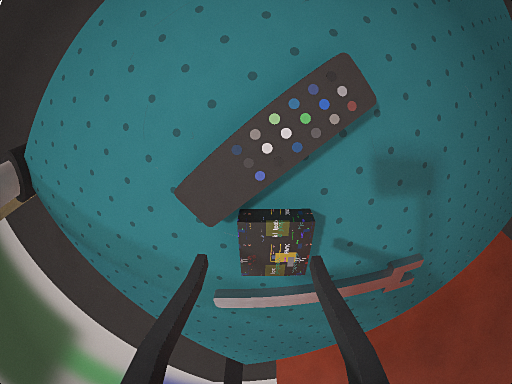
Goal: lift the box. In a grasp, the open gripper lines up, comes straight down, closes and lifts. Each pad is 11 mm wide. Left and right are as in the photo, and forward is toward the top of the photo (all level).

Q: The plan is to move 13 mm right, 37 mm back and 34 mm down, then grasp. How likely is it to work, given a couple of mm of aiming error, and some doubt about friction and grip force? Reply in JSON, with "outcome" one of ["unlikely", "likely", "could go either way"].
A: {"outcome": "likely"}

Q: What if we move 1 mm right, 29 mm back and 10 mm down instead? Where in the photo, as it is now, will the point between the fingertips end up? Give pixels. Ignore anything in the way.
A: (259, 277)

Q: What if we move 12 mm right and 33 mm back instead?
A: (273, 288)

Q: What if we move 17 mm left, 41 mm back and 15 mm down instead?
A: (240, 281)

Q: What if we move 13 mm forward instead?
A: (259, 248)

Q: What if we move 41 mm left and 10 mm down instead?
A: (207, 250)

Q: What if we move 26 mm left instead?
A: (223, 260)

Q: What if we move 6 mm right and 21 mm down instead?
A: (266, 244)

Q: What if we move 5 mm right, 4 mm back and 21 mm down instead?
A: (265, 247)
